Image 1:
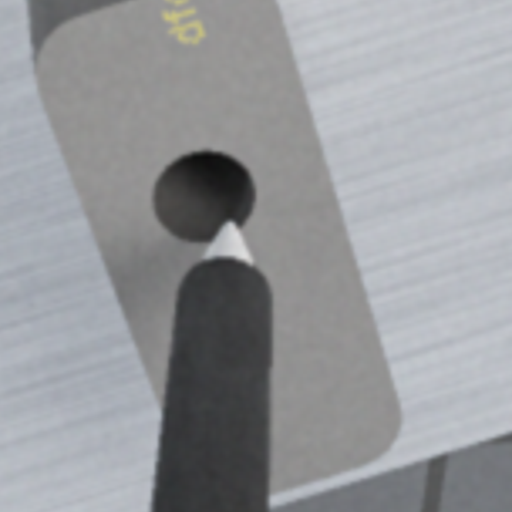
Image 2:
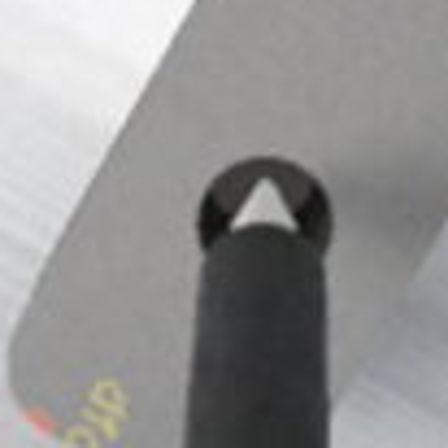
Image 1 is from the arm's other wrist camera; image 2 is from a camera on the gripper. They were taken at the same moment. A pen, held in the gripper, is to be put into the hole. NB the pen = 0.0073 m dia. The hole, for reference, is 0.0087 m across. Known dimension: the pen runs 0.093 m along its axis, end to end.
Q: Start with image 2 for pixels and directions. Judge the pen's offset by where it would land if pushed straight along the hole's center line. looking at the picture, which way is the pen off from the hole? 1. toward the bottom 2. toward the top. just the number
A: 2
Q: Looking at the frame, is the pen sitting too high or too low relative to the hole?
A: Too high
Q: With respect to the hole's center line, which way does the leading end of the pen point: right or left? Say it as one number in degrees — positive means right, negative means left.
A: 1
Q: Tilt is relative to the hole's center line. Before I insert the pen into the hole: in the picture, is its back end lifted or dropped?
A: Dropped
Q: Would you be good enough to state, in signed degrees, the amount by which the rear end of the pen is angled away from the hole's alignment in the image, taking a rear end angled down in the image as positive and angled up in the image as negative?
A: +12°
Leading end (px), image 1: [229, 225]
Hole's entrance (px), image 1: [204, 197]
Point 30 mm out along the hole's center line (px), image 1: [250, 391]
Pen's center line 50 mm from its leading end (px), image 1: [211, 488]
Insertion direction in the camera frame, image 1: [-0.14, -0.56, 0.82]
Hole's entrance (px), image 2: [265, 225]
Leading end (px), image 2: [266, 185]
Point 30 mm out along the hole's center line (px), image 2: [270, 293]
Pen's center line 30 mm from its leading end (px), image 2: [259, 366]
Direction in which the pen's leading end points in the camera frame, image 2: [0.00, -0.46, 0.89]
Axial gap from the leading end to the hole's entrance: 1.7 mm
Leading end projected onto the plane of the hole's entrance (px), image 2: [265, 182]
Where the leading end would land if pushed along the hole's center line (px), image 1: [227, 216]
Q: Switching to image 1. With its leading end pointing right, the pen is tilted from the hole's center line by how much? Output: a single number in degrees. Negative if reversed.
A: 6
